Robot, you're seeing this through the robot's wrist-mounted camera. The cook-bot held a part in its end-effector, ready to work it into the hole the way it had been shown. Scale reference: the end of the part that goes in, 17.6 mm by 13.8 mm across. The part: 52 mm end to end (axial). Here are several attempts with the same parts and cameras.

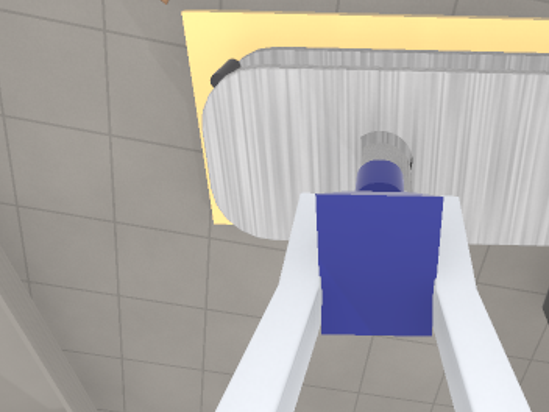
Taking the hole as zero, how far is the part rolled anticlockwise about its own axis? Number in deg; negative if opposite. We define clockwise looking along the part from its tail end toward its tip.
0.0
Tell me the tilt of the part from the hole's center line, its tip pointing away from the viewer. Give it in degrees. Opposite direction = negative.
0.0
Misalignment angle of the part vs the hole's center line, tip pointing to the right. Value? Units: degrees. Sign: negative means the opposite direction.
0.0
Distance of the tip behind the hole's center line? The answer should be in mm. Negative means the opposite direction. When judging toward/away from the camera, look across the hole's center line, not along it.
0
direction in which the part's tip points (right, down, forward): [0.00, -0.50, 0.86]

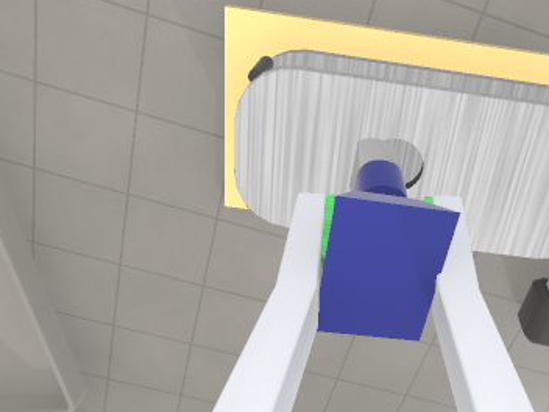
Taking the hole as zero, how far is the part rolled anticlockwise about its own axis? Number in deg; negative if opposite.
-2.9
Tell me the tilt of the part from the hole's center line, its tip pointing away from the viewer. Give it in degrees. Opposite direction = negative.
-3.2
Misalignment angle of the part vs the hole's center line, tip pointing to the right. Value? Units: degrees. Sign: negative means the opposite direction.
-4.0
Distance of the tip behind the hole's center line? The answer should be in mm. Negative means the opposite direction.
-10
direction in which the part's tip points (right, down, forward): [-0.06, -0.55, 0.83]

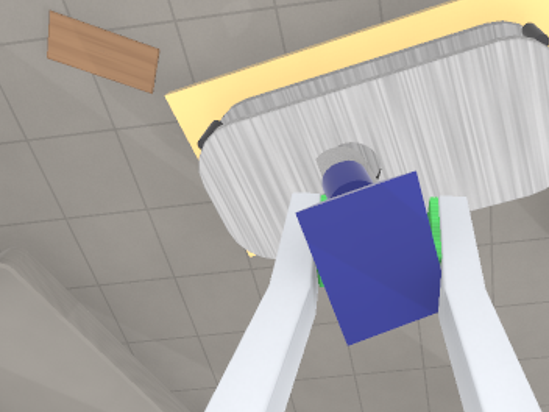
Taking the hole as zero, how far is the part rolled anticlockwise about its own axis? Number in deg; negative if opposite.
-2.7
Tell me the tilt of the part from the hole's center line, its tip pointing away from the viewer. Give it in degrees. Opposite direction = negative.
5.8
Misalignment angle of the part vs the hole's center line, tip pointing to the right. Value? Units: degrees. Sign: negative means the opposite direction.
-12.7
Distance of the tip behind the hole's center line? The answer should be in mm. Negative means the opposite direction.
-11
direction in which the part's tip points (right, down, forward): [-0.23, -0.45, 0.86]
